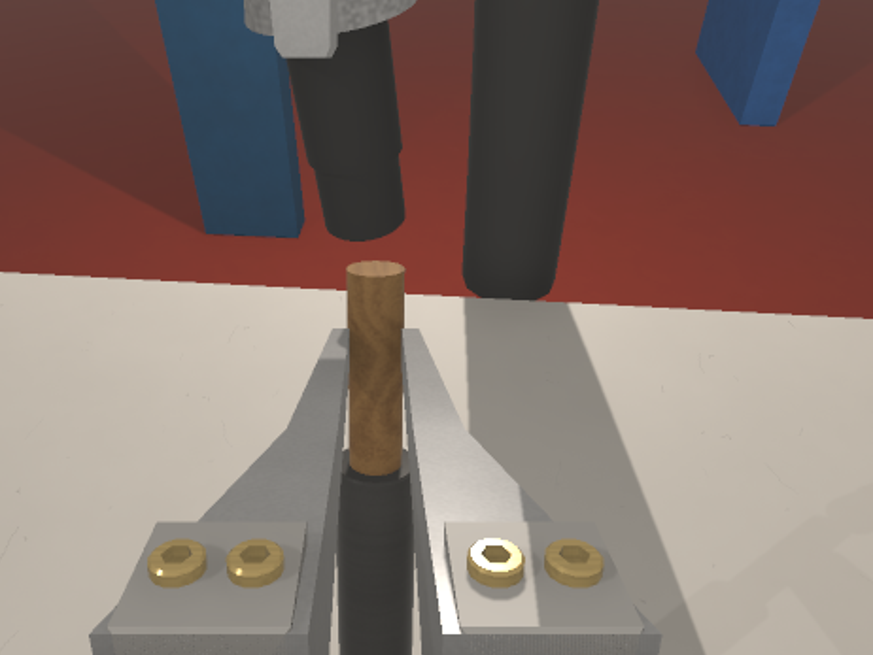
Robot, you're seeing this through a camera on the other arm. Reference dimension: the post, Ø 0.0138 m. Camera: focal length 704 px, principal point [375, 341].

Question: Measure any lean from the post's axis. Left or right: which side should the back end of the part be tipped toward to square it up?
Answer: Right
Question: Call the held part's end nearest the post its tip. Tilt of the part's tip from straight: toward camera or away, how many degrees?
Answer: Away, 19.7°
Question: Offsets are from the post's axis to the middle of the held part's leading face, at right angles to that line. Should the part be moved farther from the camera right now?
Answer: Yes
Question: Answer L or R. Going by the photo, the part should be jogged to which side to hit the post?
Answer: R
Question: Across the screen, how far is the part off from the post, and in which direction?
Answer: 2 mm to the left
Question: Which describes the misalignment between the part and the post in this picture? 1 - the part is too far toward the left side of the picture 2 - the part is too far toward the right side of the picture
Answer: 1
